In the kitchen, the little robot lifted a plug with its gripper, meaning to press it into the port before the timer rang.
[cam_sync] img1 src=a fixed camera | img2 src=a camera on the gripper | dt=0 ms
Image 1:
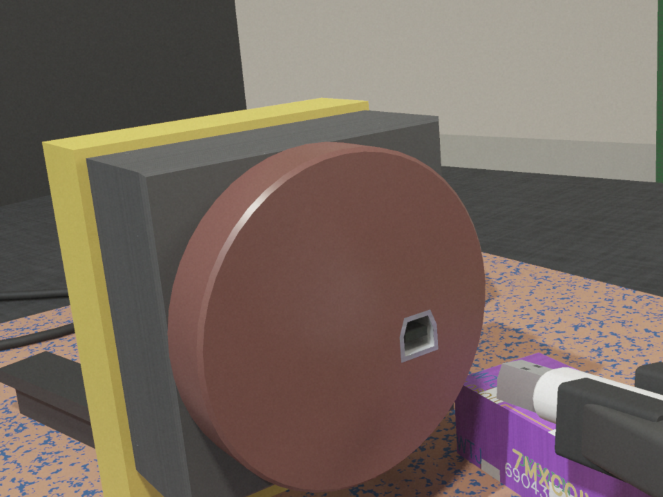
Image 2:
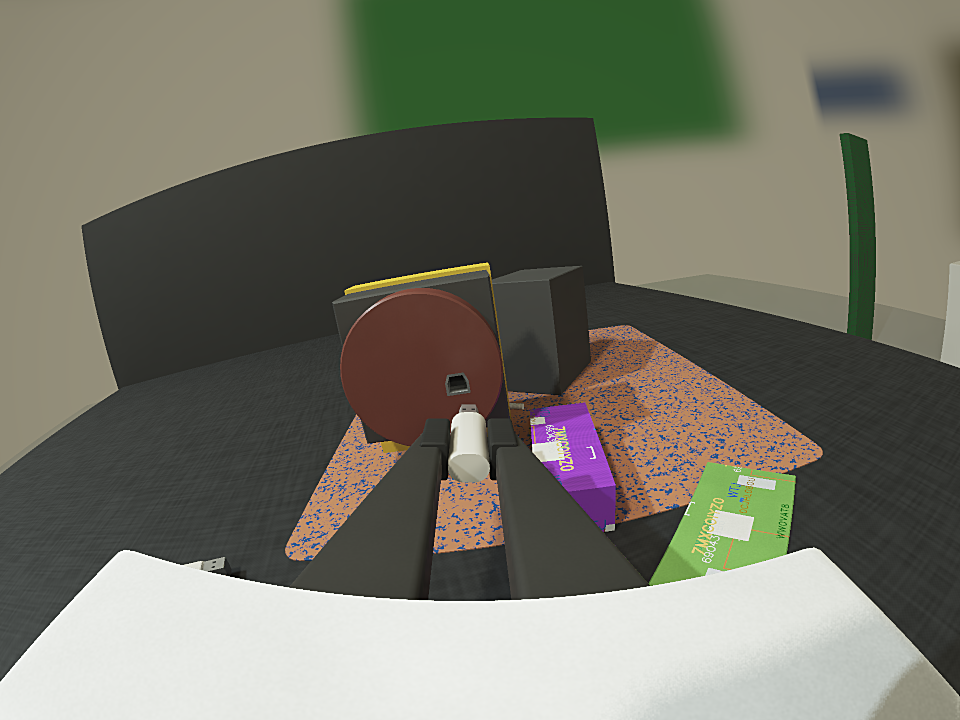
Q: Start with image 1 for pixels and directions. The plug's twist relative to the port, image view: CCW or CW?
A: CW
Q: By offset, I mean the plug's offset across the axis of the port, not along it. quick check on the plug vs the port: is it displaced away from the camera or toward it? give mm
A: away from the camera, 6.1 mm
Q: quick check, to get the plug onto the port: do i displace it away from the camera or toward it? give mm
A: toward the camera, 6.1 mm
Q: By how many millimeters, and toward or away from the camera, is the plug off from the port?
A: 6.1 mm away from the camera.
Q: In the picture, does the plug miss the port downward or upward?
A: It misses downward in the picture.
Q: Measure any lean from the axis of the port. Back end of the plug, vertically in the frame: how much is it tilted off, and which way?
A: 3°, up
